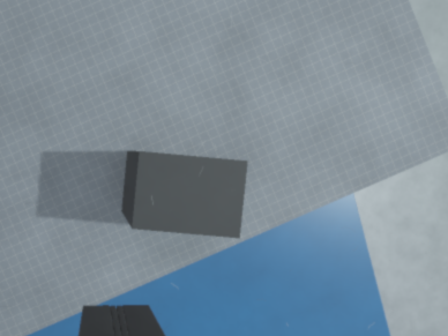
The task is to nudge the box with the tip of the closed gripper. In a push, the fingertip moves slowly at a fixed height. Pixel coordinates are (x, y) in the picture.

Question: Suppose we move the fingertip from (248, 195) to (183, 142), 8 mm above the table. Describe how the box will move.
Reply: It slides, and turns counterclockwise by about 40° (seen from above).
